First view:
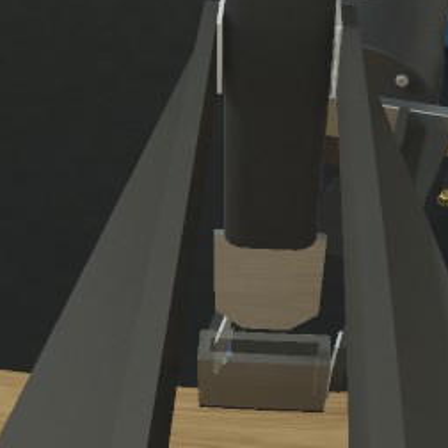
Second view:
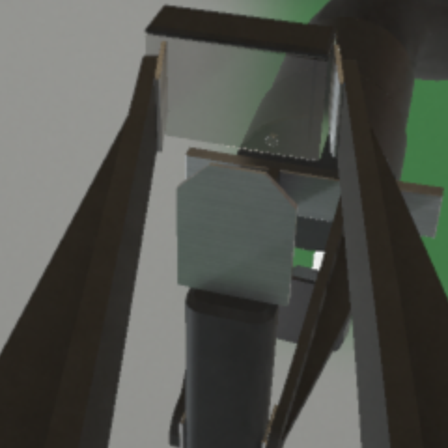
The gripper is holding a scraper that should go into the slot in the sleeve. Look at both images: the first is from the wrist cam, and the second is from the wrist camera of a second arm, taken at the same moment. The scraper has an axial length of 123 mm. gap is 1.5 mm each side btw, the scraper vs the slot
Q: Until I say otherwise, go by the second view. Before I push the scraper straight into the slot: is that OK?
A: Yes. It's lined up and straight, so push it straight in.
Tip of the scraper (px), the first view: (265,327)
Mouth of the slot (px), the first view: (264,347)
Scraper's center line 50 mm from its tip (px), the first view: (272,199)
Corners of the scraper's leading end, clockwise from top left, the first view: (242,325), (288,327), (288,330), (242,328)
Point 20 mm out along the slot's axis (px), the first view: (267,303)
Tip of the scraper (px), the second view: (237,168)
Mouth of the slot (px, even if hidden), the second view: (238,133)
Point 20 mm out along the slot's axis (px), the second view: (236,206)
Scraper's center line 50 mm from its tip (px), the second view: (231,327)
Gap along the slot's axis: 9 mm
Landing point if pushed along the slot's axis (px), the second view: (238,133)
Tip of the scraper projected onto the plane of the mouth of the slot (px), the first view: (264,347)
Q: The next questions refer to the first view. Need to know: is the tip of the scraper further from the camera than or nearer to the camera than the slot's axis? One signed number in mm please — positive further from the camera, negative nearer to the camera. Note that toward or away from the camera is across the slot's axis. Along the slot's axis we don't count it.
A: 0
